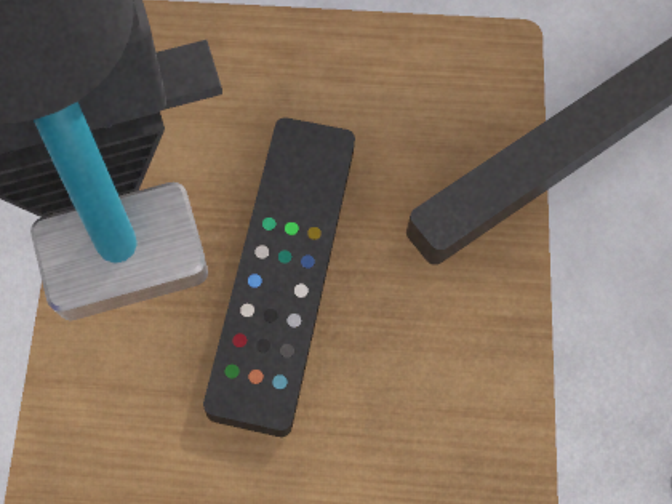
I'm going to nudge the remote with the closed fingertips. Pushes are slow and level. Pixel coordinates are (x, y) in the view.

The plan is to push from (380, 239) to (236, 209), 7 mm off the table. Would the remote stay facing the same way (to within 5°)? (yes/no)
no
